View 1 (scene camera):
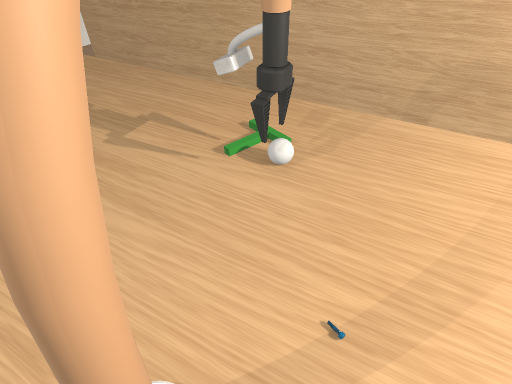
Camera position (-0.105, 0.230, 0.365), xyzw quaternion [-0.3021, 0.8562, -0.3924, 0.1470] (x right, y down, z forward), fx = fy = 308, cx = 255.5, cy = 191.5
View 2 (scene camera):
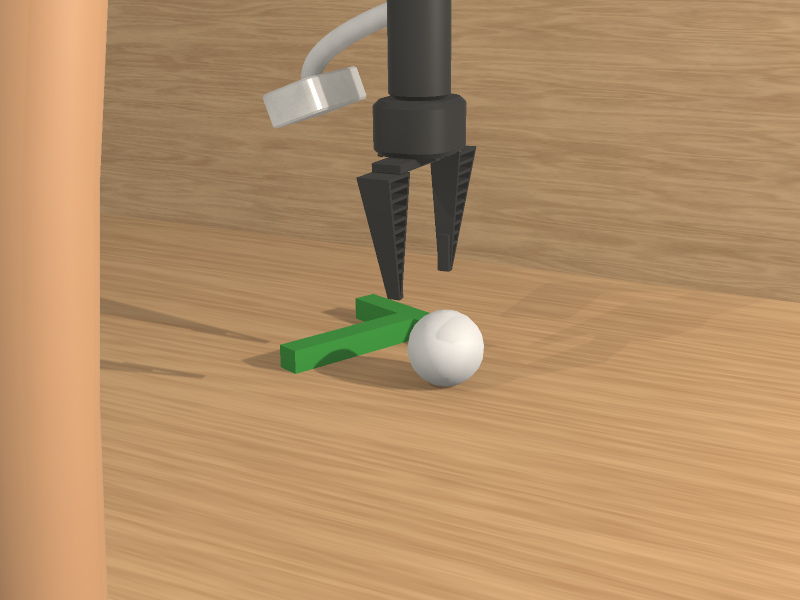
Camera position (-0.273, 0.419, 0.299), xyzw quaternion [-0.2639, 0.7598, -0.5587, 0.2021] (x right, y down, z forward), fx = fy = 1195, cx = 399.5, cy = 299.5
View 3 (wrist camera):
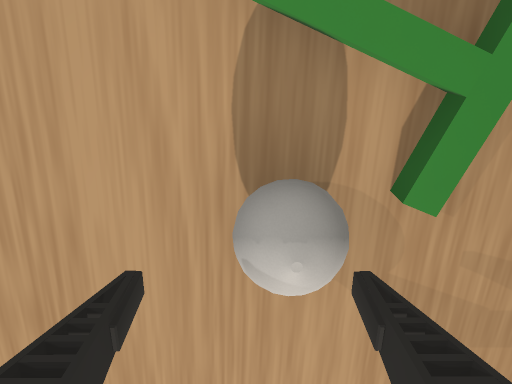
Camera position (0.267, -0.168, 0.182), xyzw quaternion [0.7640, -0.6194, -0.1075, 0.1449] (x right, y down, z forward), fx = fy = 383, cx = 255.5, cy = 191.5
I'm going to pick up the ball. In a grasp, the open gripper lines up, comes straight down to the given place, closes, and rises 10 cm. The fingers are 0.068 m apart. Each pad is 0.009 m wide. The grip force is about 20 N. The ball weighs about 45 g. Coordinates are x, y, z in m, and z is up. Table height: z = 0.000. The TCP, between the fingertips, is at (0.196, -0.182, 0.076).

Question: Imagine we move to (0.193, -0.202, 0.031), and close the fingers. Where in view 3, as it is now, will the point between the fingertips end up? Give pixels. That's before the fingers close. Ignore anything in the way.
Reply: (290, 238)

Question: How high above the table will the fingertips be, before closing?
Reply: 0.031 m

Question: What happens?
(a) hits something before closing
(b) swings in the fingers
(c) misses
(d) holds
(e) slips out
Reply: d
